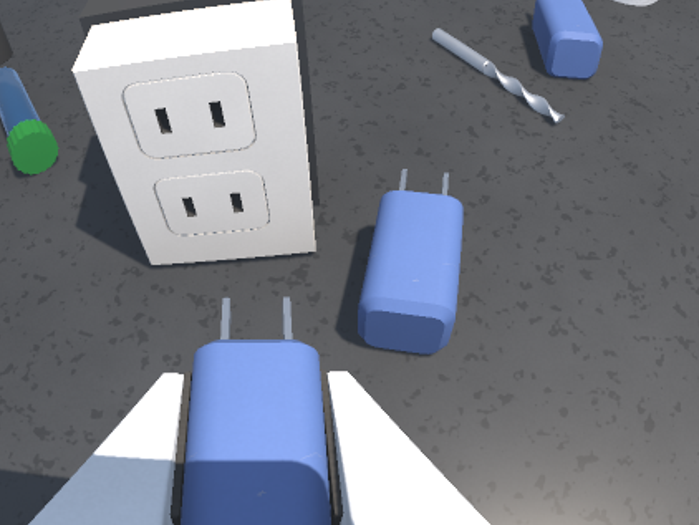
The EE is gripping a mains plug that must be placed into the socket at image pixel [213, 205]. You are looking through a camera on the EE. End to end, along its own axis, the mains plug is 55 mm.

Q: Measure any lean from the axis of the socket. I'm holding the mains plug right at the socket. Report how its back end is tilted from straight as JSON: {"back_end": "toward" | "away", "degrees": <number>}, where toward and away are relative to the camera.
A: {"back_end": "toward", "degrees": 5}
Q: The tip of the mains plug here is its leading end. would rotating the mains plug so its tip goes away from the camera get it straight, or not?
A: no
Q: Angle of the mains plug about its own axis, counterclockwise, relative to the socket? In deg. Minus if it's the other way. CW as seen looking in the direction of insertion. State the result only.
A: -7
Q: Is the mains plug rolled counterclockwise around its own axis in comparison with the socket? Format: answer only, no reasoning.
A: No
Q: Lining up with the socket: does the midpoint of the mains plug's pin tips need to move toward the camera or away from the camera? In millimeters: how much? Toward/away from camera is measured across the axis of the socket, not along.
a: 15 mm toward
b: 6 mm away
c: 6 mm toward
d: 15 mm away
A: b
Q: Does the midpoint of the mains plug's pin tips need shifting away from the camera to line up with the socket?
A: Yes
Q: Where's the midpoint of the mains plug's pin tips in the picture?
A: (256, 305)
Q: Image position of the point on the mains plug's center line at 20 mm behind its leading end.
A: (256, 385)
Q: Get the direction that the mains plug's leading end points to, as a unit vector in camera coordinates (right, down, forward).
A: [0.01, -0.60, 0.80]
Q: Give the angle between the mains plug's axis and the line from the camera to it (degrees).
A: 52°
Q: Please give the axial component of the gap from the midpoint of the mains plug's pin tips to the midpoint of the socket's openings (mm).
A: 35 mm
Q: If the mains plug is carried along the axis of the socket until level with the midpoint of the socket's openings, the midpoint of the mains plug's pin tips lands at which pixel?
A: (254, 190)
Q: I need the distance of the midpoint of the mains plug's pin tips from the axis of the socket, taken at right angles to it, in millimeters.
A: 12 mm
